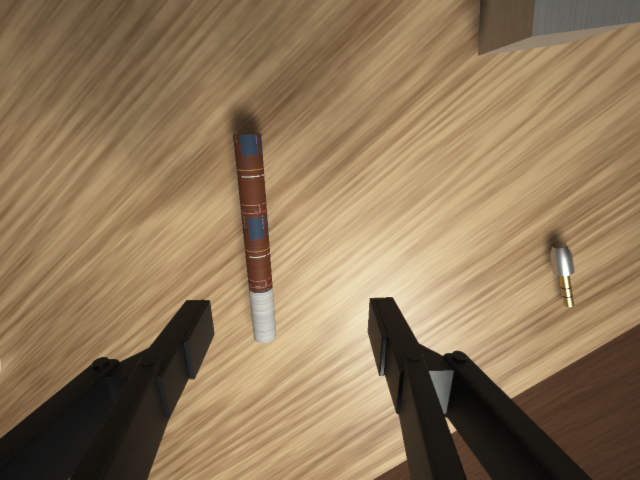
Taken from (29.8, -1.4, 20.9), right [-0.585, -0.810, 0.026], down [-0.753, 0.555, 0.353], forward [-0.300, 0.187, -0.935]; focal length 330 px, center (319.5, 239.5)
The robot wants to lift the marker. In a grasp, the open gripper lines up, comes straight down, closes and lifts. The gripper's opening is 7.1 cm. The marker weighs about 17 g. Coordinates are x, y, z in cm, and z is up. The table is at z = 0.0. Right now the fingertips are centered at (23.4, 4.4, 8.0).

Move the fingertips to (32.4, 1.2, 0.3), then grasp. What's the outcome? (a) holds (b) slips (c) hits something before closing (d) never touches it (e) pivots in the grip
d
